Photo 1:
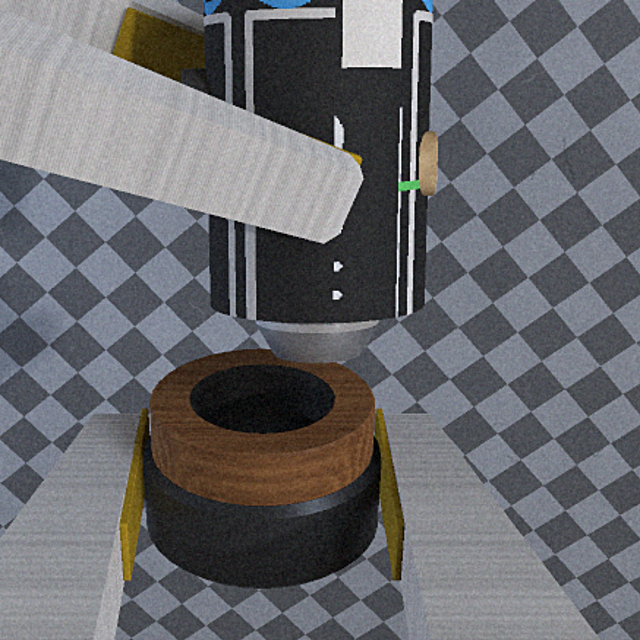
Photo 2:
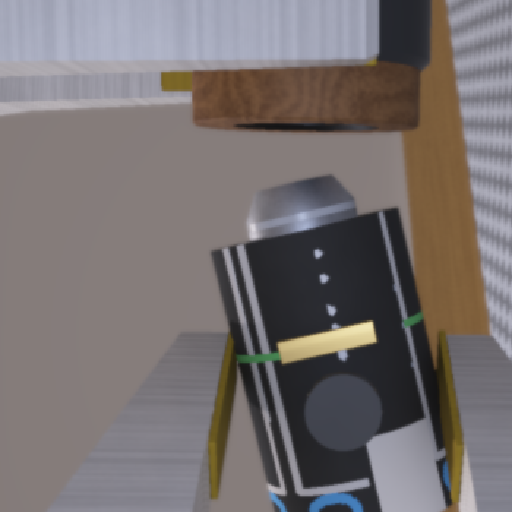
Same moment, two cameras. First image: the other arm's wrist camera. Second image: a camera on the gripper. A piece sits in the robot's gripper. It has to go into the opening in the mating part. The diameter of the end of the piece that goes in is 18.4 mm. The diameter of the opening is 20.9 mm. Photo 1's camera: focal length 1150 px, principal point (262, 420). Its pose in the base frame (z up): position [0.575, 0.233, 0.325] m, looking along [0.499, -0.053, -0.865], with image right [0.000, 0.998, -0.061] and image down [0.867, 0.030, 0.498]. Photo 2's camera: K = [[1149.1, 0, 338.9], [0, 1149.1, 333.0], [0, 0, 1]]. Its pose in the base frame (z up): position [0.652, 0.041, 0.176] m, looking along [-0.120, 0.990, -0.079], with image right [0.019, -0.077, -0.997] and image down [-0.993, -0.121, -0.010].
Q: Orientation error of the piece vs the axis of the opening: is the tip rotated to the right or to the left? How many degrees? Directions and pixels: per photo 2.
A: 14° left

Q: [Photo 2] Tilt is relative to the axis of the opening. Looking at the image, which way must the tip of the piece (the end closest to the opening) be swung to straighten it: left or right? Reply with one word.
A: right

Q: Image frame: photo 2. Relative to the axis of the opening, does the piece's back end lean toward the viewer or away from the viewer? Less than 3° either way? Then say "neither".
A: neither

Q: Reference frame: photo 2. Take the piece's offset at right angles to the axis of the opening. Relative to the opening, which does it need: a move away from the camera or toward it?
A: toward
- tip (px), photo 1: (316, 353)
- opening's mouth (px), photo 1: (262, 397)
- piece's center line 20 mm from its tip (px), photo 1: (317, 221)
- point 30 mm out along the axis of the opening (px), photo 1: (262, 214)
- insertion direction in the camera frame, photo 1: [0.00, 0.87, 0.49]
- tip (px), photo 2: (293, 183)
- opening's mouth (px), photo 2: (306, 127)
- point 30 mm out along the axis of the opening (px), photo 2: (304, 317)
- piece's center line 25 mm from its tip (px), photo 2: (328, 329)
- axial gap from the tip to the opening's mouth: 8.7 mm
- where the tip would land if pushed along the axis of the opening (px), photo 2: (294, 129)
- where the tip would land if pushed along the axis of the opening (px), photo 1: (315, 403)

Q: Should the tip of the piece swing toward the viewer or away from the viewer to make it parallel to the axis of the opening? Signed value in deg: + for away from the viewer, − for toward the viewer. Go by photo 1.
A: 14
